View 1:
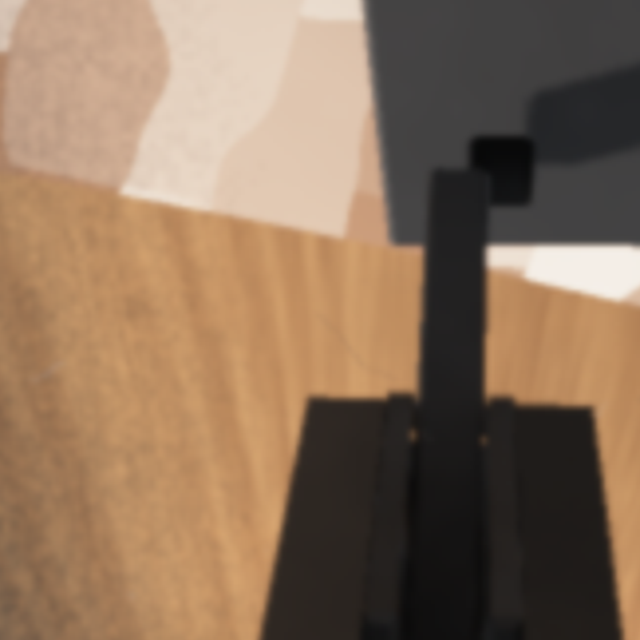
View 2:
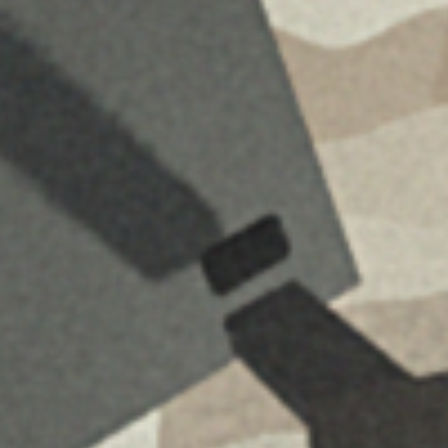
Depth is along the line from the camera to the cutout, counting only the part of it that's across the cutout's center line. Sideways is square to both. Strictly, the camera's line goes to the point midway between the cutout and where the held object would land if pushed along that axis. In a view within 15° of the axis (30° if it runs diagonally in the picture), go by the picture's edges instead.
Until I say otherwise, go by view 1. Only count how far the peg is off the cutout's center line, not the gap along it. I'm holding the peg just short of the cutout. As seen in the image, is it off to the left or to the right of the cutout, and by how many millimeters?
To the left, 4.2 mm
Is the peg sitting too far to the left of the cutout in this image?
Yes
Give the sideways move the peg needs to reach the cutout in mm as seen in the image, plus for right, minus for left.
+4.2 mm
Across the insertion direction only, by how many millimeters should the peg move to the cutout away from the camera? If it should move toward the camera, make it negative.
+2.0 mm
